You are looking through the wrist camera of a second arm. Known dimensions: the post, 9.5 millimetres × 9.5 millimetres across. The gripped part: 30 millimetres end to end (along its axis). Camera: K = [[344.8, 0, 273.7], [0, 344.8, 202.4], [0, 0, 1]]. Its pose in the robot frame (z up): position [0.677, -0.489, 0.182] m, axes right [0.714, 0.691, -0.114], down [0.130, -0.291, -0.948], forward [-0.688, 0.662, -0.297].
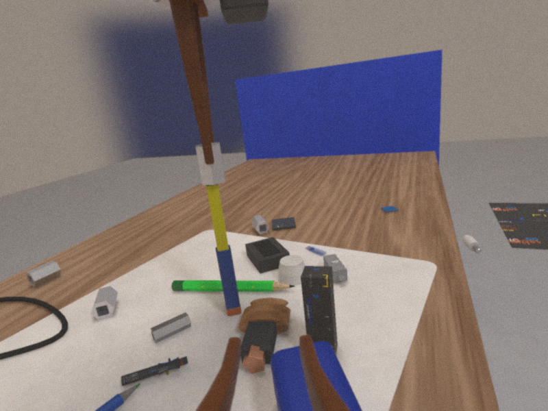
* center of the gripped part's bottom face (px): [214, 181]
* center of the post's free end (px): [211, 184]
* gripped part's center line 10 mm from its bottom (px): [212, 169]
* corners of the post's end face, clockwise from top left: [205, 183], [217, 181], [218, 184], [206, 186]
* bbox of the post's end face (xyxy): [205, 181, 218, 186]
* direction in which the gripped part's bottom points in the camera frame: [0.11, 0.95, 0.31]
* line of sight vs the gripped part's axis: 77°
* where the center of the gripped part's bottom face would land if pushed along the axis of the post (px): [214, 183]
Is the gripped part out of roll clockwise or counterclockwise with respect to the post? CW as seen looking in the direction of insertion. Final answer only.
clockwise
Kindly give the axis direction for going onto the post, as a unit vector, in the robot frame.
[0.00, 0.00, -1.00]
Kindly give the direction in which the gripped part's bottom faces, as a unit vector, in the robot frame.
[-0.01, 0.01, -1.00]
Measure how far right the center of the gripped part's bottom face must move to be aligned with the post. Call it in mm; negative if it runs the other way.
-2.2
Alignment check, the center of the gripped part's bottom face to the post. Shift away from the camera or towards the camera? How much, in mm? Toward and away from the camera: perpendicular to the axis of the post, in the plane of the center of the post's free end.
Can't tell exactly from this view: somewhere between 12.0 mm towards and 4.0 mm away. A closer look or another angle would help.
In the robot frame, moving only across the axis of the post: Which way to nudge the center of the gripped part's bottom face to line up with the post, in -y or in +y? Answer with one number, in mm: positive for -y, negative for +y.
1.9
